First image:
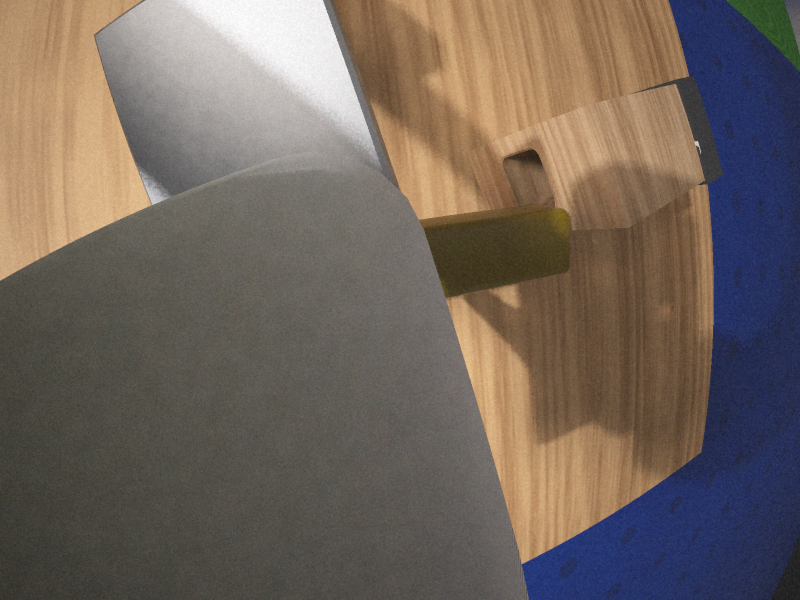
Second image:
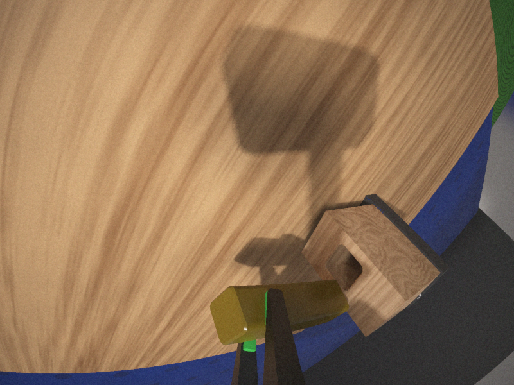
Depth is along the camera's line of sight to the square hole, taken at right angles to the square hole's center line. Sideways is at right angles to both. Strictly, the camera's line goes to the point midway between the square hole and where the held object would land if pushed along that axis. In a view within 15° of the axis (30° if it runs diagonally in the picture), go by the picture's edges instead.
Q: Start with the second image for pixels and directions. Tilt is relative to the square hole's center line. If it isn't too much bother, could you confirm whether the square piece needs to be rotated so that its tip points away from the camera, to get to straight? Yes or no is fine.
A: No
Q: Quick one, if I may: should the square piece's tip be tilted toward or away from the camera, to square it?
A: Toward
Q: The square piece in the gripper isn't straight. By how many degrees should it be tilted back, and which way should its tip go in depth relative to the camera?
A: 12°, tip toward the camera
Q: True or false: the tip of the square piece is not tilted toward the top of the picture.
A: True
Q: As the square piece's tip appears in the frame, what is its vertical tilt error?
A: Tip tilted down
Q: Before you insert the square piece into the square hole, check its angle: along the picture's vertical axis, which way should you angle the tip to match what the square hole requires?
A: Up
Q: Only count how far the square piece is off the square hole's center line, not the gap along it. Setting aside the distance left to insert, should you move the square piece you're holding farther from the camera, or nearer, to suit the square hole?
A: Nearer
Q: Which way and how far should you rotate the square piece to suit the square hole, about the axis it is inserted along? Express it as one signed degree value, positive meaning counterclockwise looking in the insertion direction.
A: +9°
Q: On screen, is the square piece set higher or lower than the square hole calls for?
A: lower
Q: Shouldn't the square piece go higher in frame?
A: Yes
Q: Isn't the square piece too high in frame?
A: No
